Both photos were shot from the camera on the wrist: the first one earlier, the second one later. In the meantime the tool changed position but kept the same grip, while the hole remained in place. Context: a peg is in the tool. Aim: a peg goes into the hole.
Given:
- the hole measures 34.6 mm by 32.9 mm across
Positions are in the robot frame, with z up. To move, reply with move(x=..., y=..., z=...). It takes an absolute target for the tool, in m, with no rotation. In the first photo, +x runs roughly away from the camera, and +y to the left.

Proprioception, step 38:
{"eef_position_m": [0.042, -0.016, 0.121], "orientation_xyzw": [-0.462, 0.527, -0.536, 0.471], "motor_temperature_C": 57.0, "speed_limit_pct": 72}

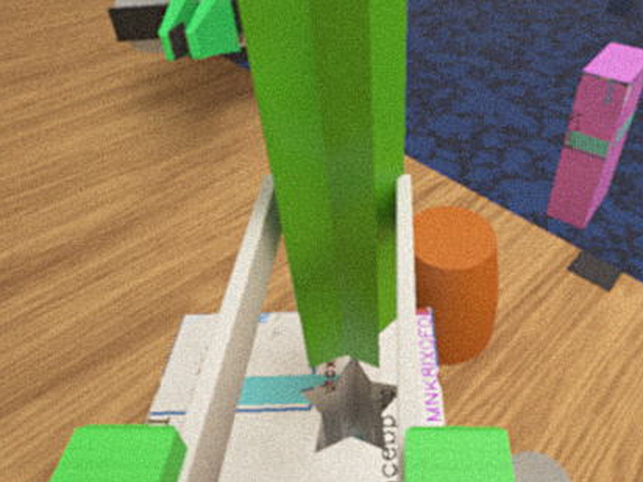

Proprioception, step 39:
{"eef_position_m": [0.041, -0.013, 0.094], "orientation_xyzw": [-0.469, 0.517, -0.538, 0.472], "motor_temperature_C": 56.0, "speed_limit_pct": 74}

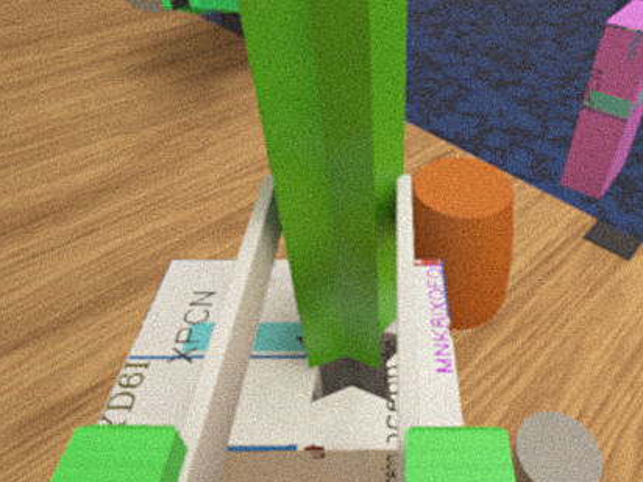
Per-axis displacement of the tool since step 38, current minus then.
[-0.001, 0.003, -0.027]
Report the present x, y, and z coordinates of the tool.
[0.041, -0.013, 0.094]
